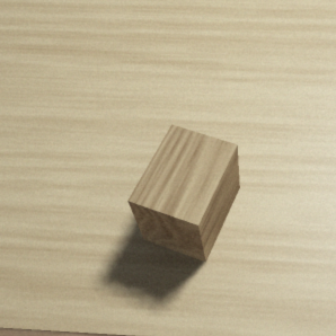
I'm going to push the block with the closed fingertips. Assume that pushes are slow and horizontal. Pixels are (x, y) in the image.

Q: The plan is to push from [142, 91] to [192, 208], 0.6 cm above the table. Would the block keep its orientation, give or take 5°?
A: No
